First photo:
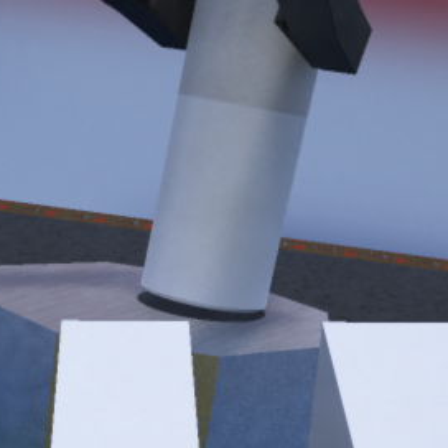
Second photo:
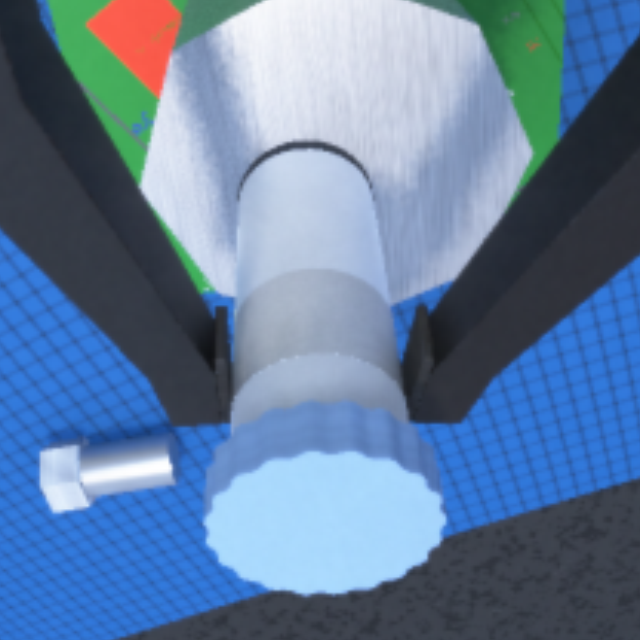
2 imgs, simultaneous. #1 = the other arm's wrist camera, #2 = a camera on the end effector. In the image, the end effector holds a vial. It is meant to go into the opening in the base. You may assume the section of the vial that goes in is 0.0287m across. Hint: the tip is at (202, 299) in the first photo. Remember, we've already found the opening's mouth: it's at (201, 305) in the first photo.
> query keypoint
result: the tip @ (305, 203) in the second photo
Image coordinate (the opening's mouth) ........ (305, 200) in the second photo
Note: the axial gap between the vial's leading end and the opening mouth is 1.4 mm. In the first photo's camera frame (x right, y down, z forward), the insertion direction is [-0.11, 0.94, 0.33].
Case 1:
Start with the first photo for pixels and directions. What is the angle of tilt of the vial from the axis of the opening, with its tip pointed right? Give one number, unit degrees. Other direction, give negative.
-3
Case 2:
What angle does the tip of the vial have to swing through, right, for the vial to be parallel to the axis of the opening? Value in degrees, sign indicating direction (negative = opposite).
3
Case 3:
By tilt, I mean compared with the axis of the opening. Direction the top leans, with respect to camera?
Away from the camera.
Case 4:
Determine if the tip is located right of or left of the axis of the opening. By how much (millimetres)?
0 mm
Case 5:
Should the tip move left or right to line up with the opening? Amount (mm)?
0 mm
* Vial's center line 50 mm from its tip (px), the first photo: (249, 74)
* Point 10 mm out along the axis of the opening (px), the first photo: (207, 261)
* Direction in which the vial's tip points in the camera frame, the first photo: [-0.18, 0.95, 0.26]
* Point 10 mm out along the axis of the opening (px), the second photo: (307, 221)
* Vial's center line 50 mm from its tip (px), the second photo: (315, 357)
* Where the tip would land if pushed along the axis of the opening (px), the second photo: (305, 200)
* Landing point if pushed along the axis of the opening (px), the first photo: (201, 305)
